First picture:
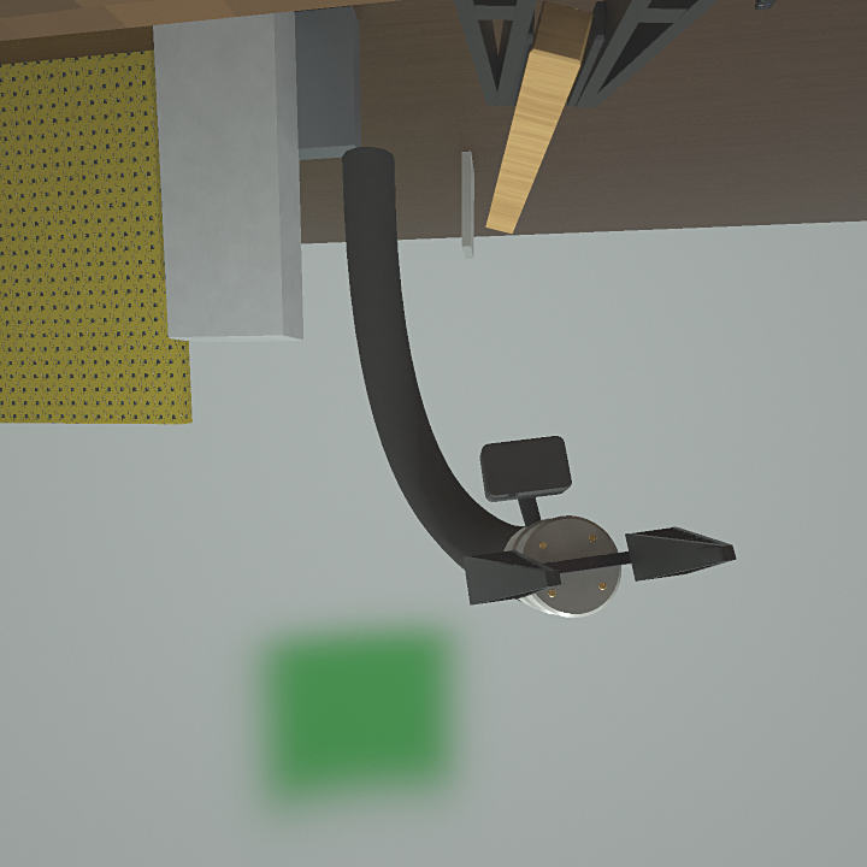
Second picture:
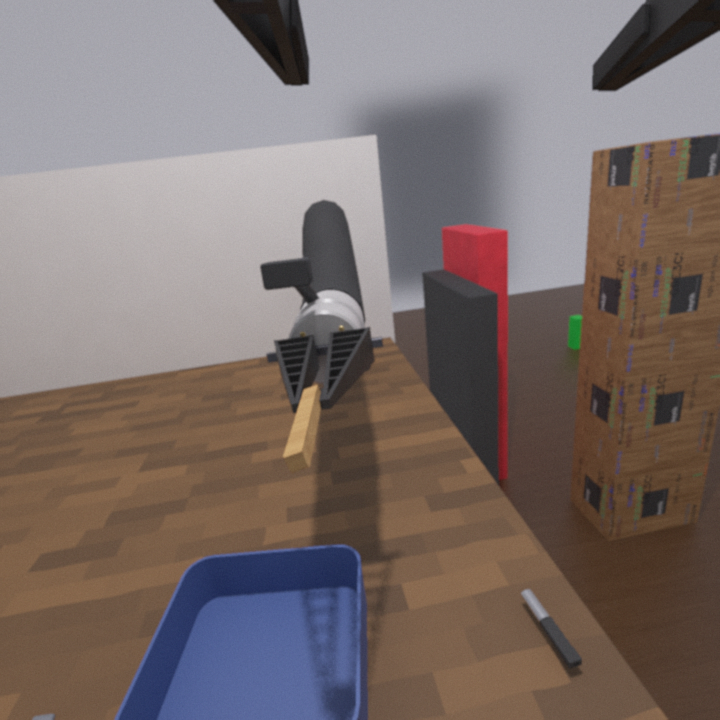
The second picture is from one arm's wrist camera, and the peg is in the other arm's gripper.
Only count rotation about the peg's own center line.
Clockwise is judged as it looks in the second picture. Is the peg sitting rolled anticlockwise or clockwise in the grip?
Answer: anticlockwise
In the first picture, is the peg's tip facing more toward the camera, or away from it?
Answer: away
